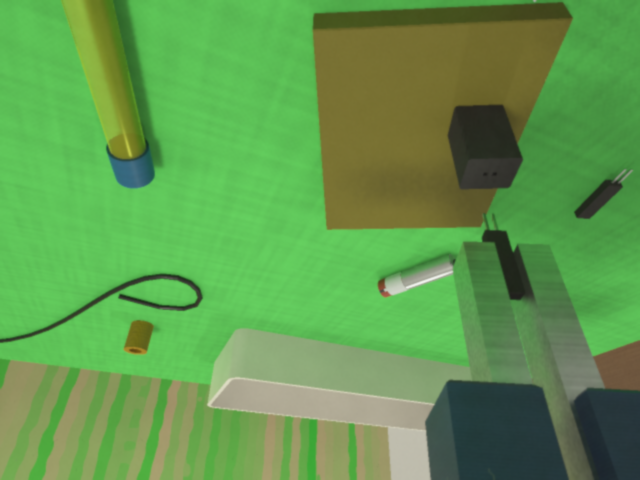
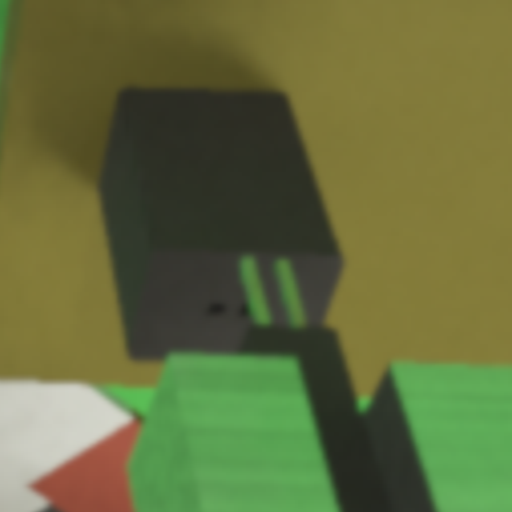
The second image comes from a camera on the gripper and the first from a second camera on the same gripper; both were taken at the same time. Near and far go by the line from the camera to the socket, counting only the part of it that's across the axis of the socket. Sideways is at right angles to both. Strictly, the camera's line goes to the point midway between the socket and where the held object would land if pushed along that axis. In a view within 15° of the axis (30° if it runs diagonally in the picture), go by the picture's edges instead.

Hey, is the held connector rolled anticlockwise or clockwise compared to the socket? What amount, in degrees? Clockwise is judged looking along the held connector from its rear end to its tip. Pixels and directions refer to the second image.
Unclear from this view: somewhere between 13° clockwise and 19° anticlockwise. A closer look or another angle would help.
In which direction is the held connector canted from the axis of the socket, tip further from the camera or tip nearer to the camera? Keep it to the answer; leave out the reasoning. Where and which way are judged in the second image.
nearer
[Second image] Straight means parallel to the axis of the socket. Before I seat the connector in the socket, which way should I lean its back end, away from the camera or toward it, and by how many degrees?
Toward the camera, by 7 degrees.
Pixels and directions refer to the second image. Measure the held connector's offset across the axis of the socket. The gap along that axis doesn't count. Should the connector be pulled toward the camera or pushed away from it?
pushed
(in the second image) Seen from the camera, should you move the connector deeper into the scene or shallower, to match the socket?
Deeper
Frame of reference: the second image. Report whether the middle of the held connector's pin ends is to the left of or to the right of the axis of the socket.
right
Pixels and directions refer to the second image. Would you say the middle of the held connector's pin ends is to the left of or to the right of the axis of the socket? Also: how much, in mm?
3.1 mm right
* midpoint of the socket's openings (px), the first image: (490, 174)
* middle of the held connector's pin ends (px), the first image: (488, 214)
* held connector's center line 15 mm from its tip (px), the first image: (498, 252)
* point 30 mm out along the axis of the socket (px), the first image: (516, 262)
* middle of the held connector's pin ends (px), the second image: (263, 262)
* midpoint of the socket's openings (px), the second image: (232, 310)
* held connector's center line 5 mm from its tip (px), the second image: (276, 310)
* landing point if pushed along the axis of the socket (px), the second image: (248, 210)
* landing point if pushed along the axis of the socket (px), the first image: (483, 198)
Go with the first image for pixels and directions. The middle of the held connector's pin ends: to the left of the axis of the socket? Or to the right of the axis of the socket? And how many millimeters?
3.4 mm left
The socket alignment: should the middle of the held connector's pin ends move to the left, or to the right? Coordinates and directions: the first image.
right
